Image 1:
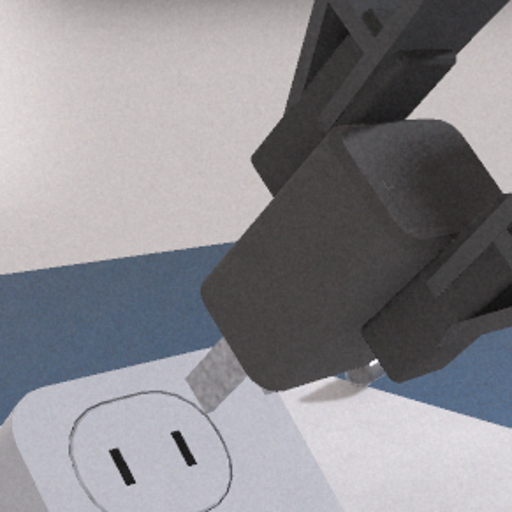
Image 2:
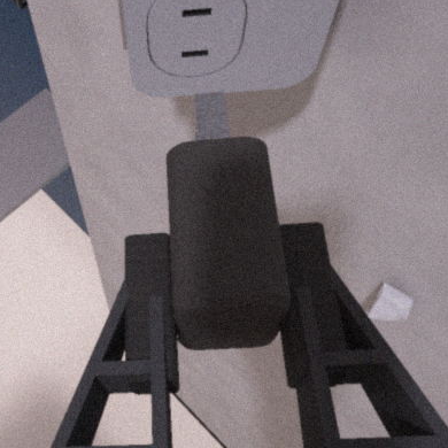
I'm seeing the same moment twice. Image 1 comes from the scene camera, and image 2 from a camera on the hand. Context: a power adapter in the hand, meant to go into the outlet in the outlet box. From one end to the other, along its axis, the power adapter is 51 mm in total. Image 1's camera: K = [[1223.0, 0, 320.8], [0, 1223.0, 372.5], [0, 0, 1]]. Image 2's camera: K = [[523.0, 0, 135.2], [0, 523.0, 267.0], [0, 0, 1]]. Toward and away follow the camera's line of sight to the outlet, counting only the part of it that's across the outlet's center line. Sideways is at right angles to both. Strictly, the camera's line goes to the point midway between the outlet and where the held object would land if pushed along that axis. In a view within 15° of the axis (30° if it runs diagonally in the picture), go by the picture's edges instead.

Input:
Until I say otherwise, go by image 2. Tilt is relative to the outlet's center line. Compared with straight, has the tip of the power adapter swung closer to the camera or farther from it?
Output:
farther
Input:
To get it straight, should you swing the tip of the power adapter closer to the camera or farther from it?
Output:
closer
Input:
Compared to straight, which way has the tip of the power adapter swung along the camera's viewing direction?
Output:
Away from the camera
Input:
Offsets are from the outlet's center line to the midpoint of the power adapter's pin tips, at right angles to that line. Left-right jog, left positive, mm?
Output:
1.0 mm
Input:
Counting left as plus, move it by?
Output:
1.0 mm
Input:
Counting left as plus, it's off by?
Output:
-1.0 mm
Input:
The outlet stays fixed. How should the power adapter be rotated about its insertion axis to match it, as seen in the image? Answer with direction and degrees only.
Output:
clockwise 2 degrees
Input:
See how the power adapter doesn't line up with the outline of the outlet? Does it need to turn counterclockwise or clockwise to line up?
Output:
clockwise
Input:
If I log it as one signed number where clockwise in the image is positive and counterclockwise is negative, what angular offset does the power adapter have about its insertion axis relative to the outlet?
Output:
-2°
